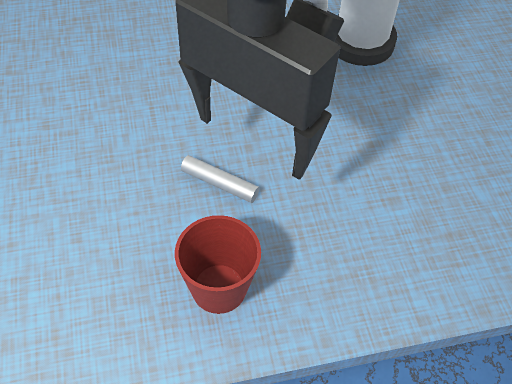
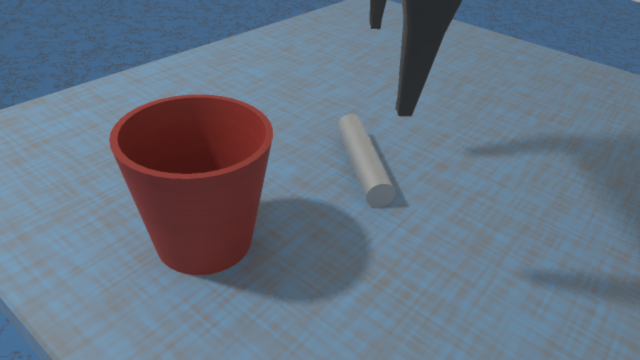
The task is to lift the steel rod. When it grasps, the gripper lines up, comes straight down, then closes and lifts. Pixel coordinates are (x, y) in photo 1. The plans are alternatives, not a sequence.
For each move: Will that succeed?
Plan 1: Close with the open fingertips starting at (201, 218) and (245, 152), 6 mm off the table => Yes
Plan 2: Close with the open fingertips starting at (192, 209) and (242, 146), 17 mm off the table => No
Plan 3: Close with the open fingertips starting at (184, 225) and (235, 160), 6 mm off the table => Yes
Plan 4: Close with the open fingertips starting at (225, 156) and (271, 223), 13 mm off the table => No
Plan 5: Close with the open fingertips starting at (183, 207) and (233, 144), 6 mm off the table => Yes
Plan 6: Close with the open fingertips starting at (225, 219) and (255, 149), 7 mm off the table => Yes
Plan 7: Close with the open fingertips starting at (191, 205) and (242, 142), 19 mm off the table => No
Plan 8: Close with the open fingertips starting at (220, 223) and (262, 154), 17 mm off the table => No
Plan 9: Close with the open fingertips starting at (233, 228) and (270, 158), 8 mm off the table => Yes
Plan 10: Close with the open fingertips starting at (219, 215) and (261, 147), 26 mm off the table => No
